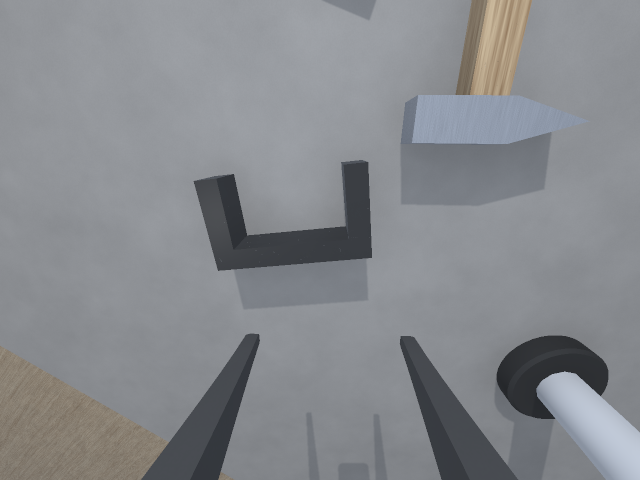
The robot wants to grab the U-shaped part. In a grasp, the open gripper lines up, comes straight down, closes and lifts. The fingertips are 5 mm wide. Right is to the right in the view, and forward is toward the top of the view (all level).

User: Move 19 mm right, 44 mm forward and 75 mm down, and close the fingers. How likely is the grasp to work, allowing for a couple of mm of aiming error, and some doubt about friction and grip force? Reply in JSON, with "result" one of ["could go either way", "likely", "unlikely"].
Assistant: {"result": "could go either way"}
